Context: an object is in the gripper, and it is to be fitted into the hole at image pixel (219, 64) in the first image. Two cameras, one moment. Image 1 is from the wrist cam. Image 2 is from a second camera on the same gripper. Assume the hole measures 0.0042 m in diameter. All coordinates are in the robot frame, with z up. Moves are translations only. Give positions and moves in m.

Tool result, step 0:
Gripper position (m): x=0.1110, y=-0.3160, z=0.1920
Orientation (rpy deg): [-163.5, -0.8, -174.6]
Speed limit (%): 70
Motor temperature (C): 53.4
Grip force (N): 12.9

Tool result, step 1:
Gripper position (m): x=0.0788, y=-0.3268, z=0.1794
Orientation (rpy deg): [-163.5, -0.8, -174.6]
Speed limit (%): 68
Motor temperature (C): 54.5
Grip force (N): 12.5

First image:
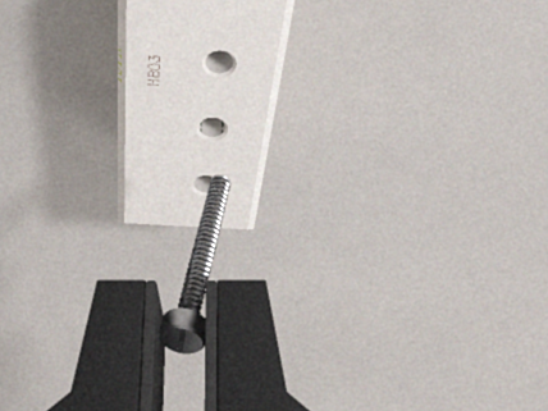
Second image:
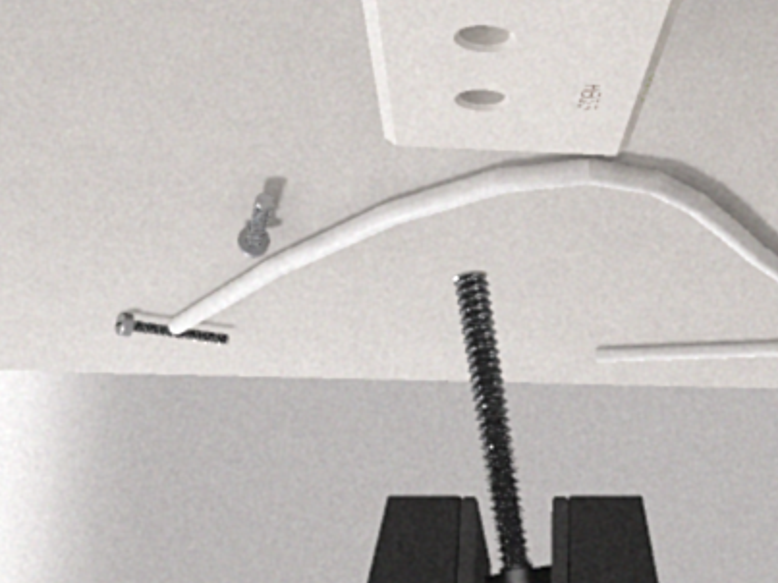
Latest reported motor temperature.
54.5 C

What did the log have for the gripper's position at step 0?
x=0.1110, y=-0.3160, z=0.1920

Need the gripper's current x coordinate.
0.0788

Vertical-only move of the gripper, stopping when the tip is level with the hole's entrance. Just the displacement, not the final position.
x=0.0000, y=0.0000, z=-0.0180
